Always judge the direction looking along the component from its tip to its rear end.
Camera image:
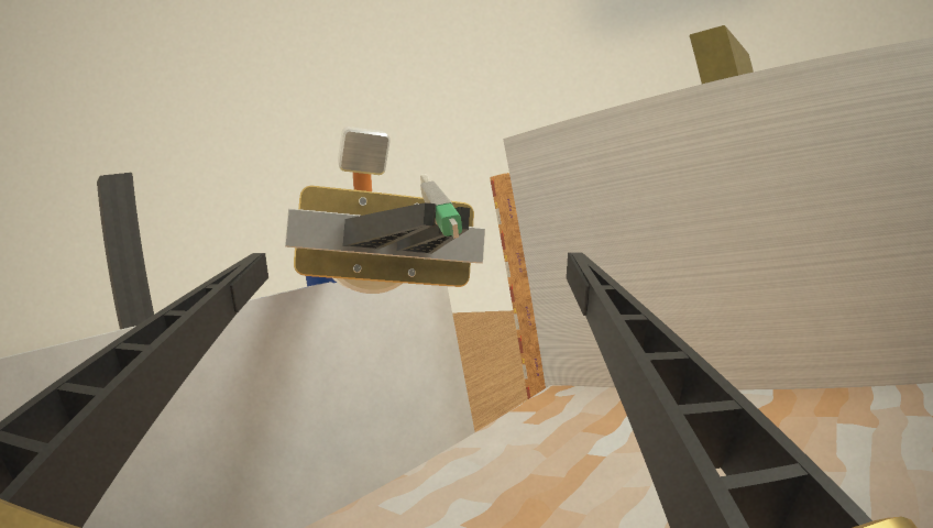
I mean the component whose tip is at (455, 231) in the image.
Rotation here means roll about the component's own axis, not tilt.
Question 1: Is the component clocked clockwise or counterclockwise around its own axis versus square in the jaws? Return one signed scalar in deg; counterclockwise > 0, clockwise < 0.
18.3
